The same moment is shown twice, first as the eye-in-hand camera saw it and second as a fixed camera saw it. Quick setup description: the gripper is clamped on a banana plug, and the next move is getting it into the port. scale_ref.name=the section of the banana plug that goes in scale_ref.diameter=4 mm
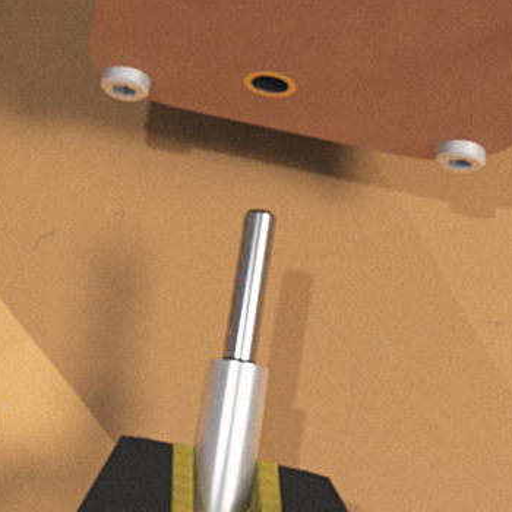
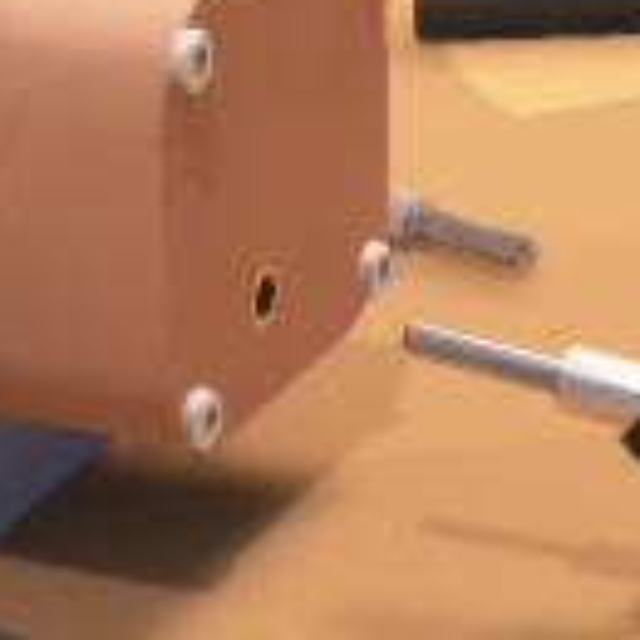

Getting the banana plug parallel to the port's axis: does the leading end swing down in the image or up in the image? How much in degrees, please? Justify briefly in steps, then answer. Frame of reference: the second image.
Leading end at [407, 335]
20 mm back along its center line: [585, 384]
If it were straight, that would be at [586, 363]
The difference has a component of 20.5 px down in the image
At about 9.77 px/mm, that's 20.5 / 9.77 = 2.1 mm
Its tail end leans asin(2.1 / 20) = 6° that way, so its leading end points up in the image
=> down, 6°

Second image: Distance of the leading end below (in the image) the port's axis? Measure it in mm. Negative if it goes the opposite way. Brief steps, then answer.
Leading end at [407, 335], port at [265, 296]
Gap along the axis ≈ 15.6 mm
Pushed straight in, it lands at [272, 314]
Its miss has a component of 16.8 px down in the image
Scale that way ≈ 9.46 px/mm
Offset = 16.8 / 9.46 = 1.8 mm
=> 1.8

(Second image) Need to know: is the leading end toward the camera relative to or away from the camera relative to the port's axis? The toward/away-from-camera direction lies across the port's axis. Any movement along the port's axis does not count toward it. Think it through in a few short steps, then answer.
The second image: leading end at [407, 335], port at [265, 296]
The first image: leading end at [261, 212], port at [270, 84]
Let g be the gap along the axis, d the offset away from the second image's camera, and s the offset downward in the second image
s ≈ 1.8 mm
In the second image it looks 15.3 mm out along the axis: 0.92 g + 0.4 d = 15.3
In the first image it looks 1.2 mm across the axis (right is positive): 0.85 d - 0.53 s = 1.2
Solving: g = 15.5 mm, d = 2.5 mm
=> away

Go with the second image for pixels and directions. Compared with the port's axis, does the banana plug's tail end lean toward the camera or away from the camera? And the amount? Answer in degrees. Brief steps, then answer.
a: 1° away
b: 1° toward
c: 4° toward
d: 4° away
Leading end at [407, 335]
20 mm back along its center line: [585, 384]
If it were straight, that would be at [586, 363]
The difference has a component of 4.1 px away from the camera
At about 3.21 px/mm, that's 4.1 / 3.21 = 1.3 mm
Its tail end leans asin(1.3 / 20) = 4° that way, so its leading end points toward the camera
=> d
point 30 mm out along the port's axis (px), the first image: [233, 321]
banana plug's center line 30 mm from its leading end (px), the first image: [221, 477]
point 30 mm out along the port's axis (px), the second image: [529, 337]
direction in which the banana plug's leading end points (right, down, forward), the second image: [-0.88, -0.28, 0.37]
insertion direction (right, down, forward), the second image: [-0.88, -0.19, 0.45]
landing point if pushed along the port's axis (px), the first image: [278, 95]

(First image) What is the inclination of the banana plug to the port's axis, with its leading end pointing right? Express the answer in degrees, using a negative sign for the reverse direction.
0
